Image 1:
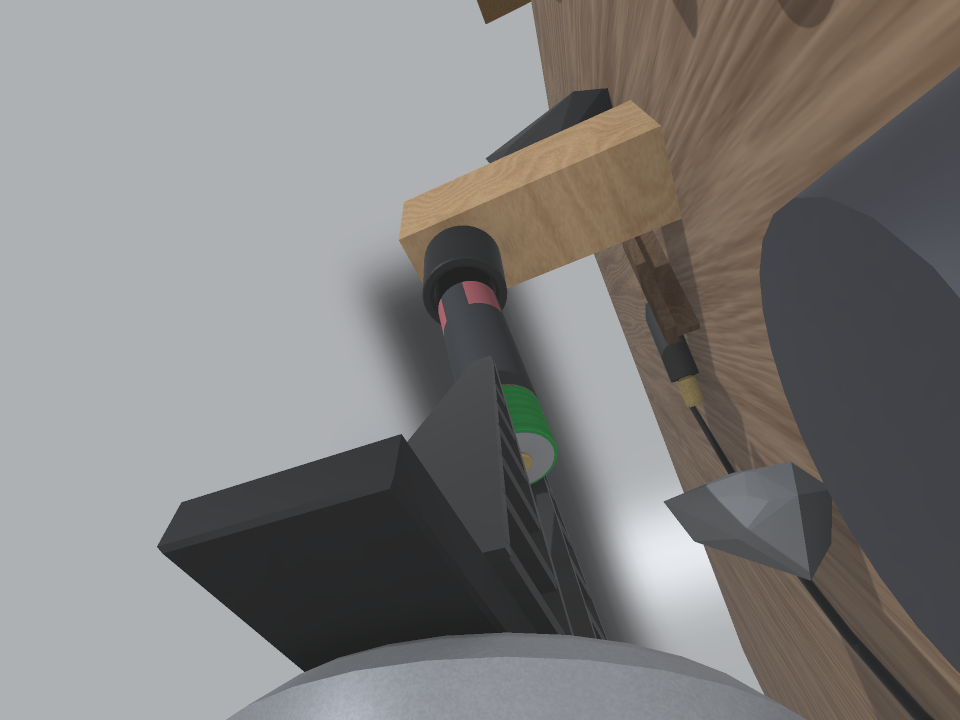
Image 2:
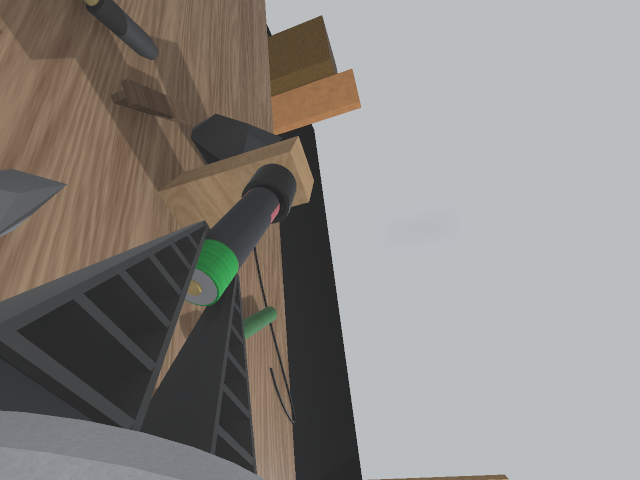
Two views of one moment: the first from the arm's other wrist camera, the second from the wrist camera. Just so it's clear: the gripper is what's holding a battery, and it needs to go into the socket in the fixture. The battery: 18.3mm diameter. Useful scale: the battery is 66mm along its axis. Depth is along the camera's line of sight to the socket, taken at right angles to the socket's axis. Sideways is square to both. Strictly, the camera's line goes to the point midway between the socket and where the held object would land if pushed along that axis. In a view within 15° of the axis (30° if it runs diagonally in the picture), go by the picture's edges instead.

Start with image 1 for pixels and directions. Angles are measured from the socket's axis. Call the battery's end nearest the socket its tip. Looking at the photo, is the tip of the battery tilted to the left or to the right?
To the left.
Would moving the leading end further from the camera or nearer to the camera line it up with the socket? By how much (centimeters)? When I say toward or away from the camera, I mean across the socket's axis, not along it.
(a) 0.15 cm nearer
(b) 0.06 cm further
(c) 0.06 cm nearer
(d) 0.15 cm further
a
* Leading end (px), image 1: (468, 307)
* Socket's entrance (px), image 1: (465, 296)
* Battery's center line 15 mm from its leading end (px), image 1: (476, 334)
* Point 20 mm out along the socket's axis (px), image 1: (467, 331)
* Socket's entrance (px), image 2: (265, 202)
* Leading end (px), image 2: (262, 203)
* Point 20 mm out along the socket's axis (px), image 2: (256, 221)
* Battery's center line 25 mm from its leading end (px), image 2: (242, 227)
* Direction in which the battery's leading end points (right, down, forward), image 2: [0.19, -0.52, 0.83]
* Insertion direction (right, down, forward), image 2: [0.07, -0.55, 0.83]
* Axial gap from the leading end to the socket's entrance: 0.40 cm
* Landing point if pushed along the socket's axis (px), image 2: (264, 200)
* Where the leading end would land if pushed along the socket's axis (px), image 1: (467, 300)
